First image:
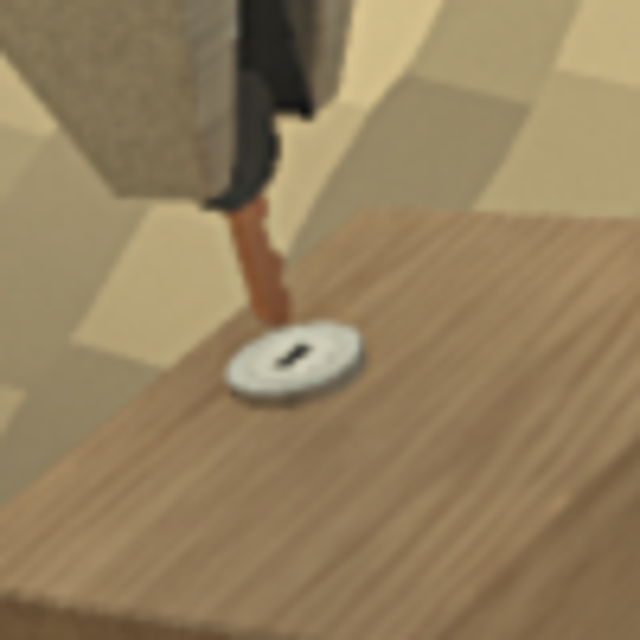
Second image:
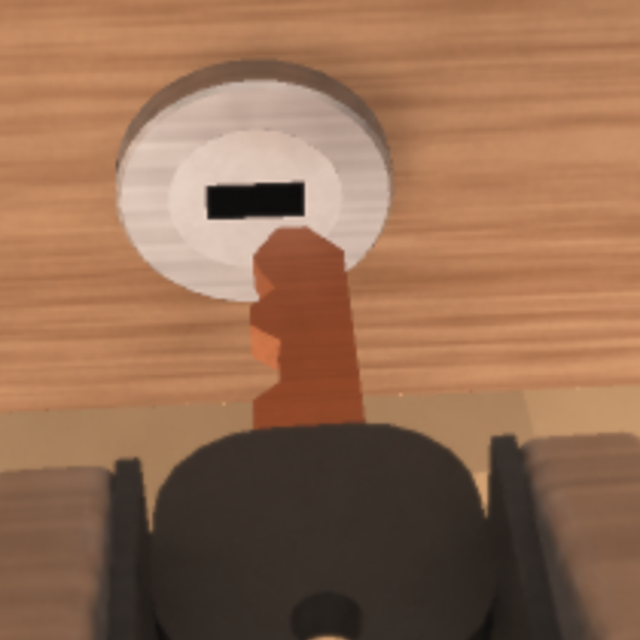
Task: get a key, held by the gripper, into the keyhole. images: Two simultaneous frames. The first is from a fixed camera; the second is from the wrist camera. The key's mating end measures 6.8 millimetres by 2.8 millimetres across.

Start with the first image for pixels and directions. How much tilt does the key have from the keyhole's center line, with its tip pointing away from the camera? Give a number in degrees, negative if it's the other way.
1
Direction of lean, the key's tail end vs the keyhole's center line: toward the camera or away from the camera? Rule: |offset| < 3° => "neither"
neither
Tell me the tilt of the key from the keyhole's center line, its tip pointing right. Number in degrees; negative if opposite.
-1
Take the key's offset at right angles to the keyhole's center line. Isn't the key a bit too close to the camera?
Yes
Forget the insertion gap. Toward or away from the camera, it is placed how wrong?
Too much toward the camera
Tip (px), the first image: (279, 324)
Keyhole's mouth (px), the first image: (293, 356)
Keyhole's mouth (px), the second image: (255, 200)
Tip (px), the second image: (292, 242)
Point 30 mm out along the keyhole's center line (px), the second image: (273, 507)
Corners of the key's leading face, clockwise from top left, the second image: (276, 227), (306, 226), (307, 257), (278, 259)
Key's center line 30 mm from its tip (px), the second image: (320, 566)
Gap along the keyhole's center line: 7 mm
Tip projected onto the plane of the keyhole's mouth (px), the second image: (287, 185)
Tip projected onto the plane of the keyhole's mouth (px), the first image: (291, 365)
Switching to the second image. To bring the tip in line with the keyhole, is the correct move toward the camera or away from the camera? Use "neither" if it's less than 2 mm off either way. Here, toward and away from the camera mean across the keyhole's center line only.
neither
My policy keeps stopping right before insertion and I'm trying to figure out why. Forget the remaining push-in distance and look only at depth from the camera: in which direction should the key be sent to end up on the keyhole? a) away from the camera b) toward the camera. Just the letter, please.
a
